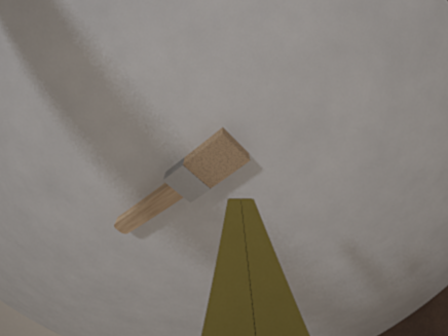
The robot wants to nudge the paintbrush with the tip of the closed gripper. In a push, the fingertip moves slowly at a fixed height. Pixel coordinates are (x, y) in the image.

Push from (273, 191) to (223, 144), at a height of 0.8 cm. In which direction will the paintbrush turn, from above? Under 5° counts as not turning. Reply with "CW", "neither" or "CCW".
CCW
